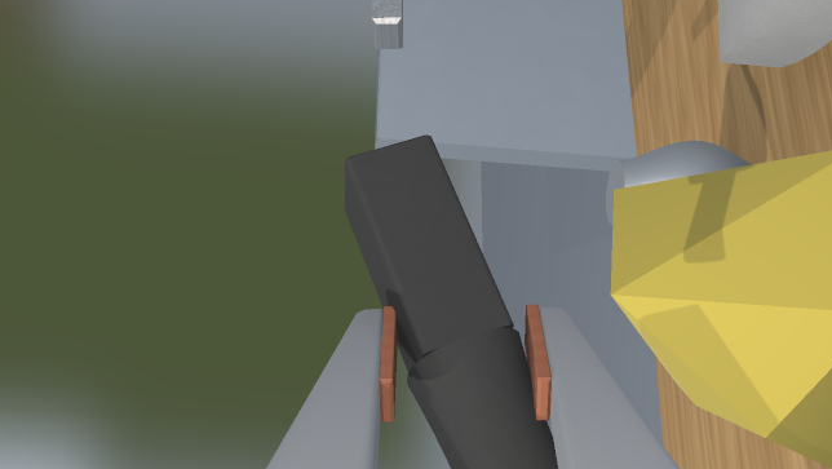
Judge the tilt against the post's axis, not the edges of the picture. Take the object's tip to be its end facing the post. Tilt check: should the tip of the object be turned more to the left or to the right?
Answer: right
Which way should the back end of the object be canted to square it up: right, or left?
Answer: It should be canted left.
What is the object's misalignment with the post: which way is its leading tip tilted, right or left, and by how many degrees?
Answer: Left, 20 degrees
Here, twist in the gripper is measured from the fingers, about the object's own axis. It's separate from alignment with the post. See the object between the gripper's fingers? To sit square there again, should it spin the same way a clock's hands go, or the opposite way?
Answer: It should spin the opposite way to a clock's hands, by 5°.
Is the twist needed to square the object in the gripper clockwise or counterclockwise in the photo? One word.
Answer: counterclockwise
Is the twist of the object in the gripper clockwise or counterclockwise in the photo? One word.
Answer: clockwise
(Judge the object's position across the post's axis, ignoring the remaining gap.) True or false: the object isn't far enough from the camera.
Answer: False
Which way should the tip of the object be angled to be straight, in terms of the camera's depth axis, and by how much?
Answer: Toward the camera, 2°
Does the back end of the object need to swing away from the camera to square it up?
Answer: Yes
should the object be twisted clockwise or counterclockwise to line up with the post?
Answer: counterclockwise
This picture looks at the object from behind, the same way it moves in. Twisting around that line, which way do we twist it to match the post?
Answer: Counterclockwise.
